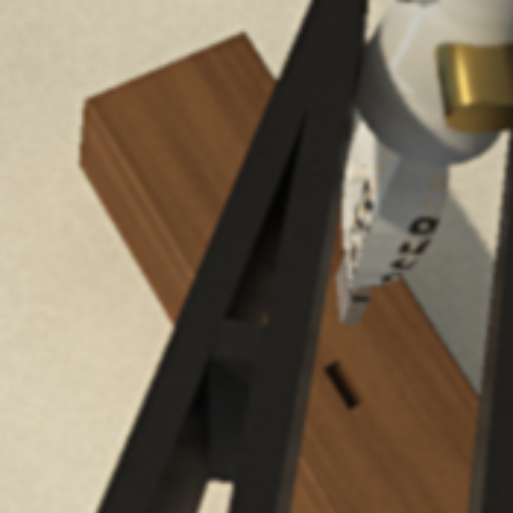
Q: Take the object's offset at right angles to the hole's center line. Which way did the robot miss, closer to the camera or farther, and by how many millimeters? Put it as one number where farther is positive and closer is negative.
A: +2 mm

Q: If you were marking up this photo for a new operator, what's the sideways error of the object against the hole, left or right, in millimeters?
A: Left, 2 mm

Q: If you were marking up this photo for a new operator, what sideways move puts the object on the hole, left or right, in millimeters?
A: Right, 2 mm

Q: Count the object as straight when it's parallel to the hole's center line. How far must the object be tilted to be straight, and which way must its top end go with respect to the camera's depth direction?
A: 2 degrees, top end toward the camera

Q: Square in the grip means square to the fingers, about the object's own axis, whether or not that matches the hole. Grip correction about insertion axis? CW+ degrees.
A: +14°

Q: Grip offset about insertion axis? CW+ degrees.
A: -14°

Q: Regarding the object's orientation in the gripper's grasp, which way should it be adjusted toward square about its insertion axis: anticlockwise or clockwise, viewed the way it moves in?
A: Clockwise

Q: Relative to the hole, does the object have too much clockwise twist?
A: Yes.

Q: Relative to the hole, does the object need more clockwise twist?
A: No.

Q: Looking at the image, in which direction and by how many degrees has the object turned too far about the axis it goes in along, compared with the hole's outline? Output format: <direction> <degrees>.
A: clockwise 25
